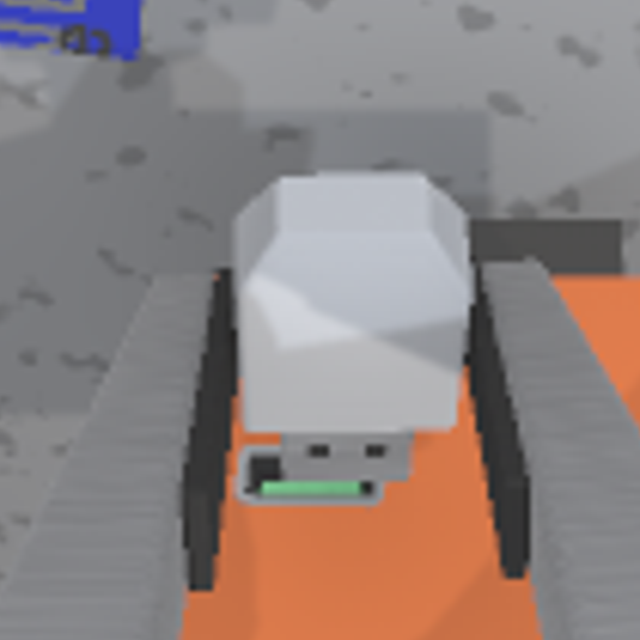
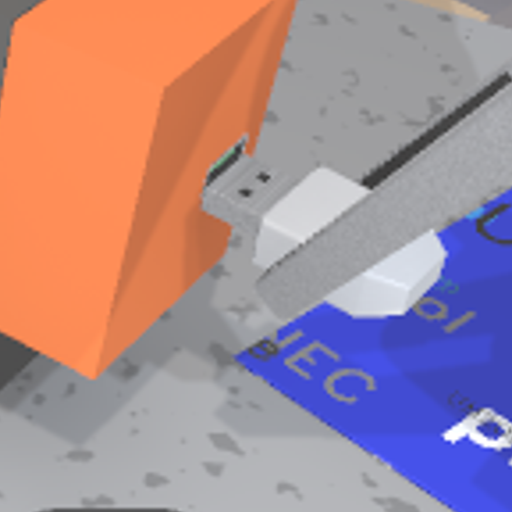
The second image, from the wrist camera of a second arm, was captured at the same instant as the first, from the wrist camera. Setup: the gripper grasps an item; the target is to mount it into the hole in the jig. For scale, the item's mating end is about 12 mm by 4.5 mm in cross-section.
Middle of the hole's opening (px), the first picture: (310, 475)
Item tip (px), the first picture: (345, 463)
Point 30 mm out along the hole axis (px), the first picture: (283, 276)
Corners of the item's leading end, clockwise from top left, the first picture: (281, 444), (407, 442), (409, 482), (282, 484)
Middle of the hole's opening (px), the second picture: (224, 166)
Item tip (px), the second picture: (222, 181)
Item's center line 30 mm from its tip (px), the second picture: (383, 263)
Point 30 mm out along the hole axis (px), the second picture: (390, 241)
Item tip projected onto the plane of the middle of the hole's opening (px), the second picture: (214, 177)
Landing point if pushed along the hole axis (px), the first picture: (346, 471)

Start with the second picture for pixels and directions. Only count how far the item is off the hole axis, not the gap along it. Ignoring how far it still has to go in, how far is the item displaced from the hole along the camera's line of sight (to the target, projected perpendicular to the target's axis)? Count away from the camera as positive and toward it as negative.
-2.5 mm

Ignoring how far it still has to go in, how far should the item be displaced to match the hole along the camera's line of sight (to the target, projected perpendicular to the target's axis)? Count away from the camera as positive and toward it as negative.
+2.5 mm

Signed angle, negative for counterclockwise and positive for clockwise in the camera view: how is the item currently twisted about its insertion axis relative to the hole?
-5°

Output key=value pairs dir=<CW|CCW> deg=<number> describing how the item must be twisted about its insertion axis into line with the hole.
dir=CW deg=5

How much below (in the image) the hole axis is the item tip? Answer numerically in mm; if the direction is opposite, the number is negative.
2.3

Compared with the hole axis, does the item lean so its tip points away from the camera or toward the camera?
Away

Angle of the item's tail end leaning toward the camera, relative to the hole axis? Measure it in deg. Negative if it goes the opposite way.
4
